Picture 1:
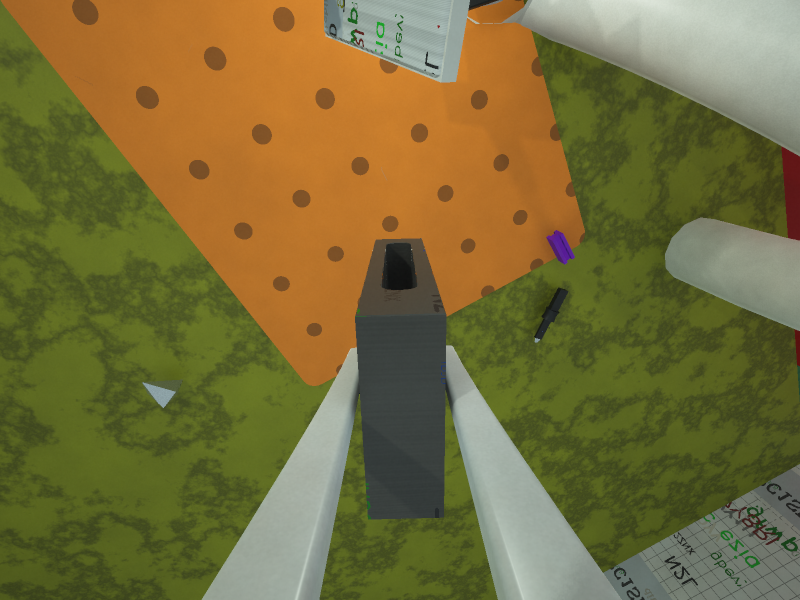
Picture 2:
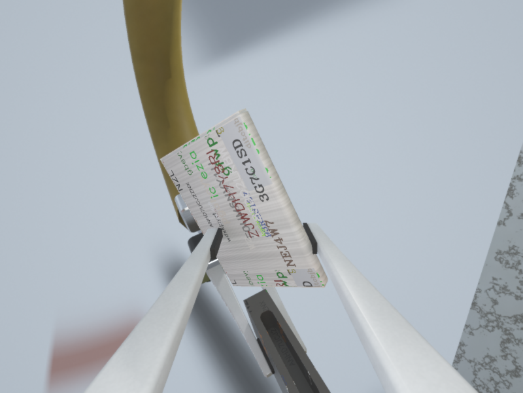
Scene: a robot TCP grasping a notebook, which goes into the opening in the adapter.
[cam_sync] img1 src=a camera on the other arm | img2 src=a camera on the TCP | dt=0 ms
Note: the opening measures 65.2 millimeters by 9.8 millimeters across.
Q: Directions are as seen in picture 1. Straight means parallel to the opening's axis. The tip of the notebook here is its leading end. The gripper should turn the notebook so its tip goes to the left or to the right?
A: So the tip goes to the right.
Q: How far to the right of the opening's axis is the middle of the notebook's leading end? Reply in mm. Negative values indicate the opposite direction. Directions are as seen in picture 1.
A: -3.8
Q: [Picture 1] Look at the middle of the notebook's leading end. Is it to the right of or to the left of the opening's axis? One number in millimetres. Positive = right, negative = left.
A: -3.8
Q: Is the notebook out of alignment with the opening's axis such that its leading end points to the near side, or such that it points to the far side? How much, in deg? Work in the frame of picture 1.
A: Far side, 21 deg
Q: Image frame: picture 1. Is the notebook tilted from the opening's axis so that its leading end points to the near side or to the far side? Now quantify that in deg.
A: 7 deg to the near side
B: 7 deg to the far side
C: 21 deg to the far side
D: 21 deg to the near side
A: C
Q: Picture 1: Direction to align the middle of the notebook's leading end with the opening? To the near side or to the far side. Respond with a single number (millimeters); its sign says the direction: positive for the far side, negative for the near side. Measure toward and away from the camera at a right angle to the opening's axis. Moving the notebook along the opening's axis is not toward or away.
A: -0.9
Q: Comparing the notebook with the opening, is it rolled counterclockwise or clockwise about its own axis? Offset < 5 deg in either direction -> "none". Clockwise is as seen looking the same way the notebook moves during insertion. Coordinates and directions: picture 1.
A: Counterclockwise
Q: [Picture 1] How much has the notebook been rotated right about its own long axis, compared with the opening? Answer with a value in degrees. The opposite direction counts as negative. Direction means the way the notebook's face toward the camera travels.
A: 35
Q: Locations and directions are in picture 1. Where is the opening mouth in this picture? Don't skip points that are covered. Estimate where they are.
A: (398, 260)
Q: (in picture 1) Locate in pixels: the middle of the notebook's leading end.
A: (380, 55)
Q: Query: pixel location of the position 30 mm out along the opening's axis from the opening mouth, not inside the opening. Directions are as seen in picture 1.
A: (396, 167)
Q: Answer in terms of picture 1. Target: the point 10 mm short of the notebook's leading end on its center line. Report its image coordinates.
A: (383, 13)
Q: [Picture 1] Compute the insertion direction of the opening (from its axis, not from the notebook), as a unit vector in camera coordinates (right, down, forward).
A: [0.02, 0.95, 0.32]
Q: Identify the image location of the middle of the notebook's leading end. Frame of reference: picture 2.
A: (275, 283)
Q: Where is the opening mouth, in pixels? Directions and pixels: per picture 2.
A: (285, 349)
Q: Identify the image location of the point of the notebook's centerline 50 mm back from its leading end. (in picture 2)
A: (231, 200)
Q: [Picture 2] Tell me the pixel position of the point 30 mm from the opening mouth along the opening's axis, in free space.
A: (278, 321)
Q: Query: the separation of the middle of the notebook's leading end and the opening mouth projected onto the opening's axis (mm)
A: 61.0 mm
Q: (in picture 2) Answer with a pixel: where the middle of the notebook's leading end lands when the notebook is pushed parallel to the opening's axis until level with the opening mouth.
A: (291, 347)
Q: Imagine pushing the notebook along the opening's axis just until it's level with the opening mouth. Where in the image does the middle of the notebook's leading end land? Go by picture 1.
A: (387, 260)
